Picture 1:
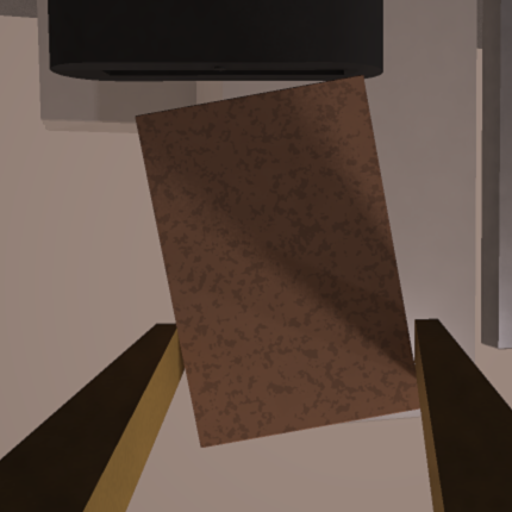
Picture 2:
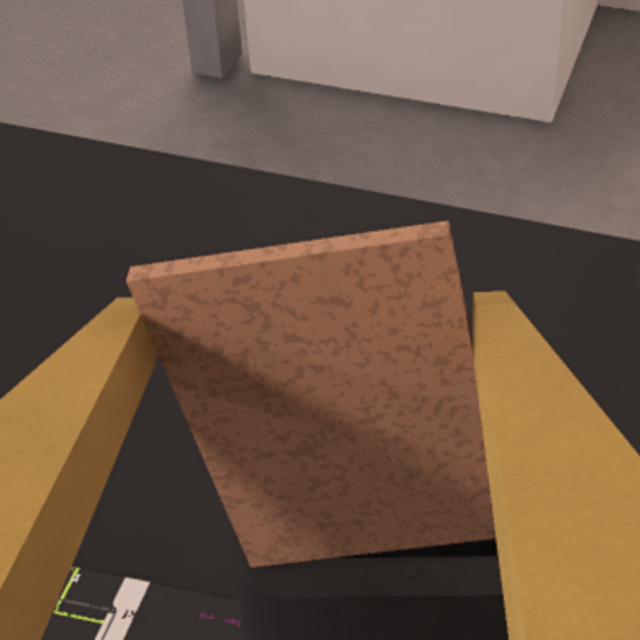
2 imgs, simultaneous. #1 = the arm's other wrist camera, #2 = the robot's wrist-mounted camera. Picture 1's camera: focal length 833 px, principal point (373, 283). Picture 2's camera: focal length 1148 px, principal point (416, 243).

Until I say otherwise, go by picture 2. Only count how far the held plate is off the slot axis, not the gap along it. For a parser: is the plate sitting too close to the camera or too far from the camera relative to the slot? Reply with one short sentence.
It is too close to the camera.

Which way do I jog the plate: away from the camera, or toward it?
away
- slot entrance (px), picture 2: (409, 544)

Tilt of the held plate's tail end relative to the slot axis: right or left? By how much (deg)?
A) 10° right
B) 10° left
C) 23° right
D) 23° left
B

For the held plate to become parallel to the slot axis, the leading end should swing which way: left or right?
left
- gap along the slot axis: 4.6 mm
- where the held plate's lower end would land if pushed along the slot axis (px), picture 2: (379, 563)
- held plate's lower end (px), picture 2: (378, 545)
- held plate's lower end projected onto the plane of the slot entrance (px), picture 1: (249, 68)
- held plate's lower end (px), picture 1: (249, 96)
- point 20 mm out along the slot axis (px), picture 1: (226, 186)
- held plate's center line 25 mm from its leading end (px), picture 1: (276, 239)
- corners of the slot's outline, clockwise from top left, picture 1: (101, 70), (343, 69), (344, 74), (110, 75)
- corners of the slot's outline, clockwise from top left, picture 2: (277, 532), (541, 529), (544, 555), (275, 558)
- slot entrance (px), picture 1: (225, 72)

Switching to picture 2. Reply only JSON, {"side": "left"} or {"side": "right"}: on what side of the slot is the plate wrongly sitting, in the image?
{"side": "left"}

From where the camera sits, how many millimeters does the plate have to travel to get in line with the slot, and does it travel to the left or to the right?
4.8 mm, to the right
